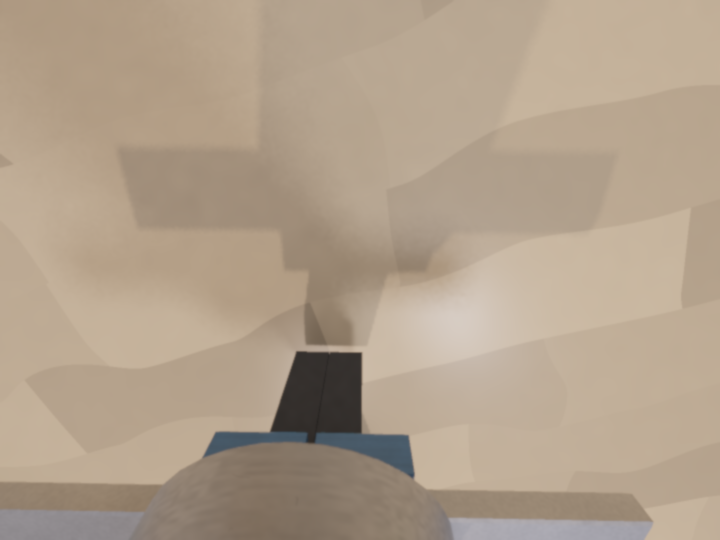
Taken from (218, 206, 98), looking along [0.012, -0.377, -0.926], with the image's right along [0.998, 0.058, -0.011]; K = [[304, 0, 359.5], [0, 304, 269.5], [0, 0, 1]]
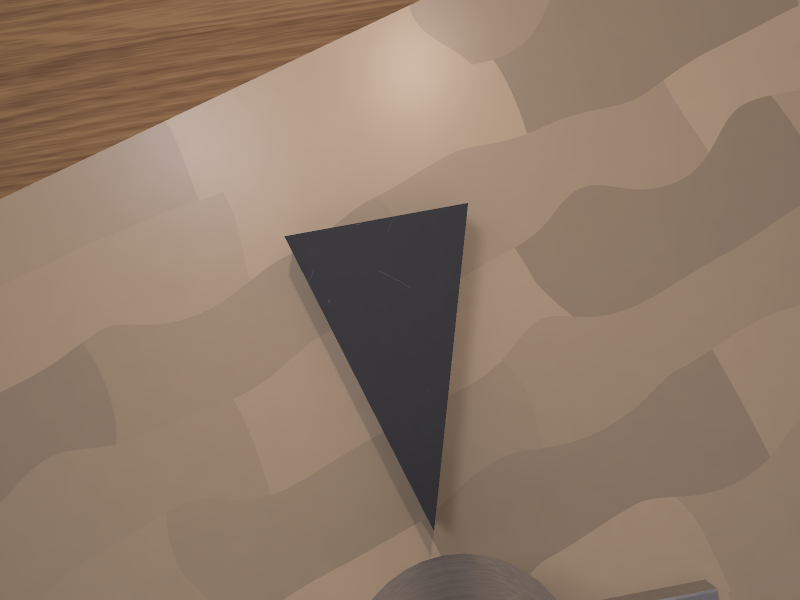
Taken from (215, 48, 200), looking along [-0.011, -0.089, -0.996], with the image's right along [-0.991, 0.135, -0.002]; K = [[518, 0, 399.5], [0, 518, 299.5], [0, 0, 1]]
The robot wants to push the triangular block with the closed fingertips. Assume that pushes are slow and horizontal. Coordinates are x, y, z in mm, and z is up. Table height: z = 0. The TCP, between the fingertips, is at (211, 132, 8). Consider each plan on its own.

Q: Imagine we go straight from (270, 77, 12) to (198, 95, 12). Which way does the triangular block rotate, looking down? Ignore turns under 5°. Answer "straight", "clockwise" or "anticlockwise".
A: anticlockwise

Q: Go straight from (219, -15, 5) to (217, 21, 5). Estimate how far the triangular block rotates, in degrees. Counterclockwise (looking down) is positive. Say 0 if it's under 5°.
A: 0

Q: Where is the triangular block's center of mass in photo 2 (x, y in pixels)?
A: (395, 321)

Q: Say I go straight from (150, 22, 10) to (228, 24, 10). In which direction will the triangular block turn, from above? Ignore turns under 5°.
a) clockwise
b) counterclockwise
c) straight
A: b

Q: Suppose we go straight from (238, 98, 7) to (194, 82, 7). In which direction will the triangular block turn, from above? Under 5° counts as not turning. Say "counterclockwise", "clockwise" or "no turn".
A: counterclockwise

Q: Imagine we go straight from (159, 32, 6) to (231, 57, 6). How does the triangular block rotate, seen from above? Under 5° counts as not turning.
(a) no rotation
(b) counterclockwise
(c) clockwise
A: c

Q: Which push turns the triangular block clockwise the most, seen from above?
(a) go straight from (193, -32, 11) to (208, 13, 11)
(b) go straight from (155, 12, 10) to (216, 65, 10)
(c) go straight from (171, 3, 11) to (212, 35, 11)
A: (b)

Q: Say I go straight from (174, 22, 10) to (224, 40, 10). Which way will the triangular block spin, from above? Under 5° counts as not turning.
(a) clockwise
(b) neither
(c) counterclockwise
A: c

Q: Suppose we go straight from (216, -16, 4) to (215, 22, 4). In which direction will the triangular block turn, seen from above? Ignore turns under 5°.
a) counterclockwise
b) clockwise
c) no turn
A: c
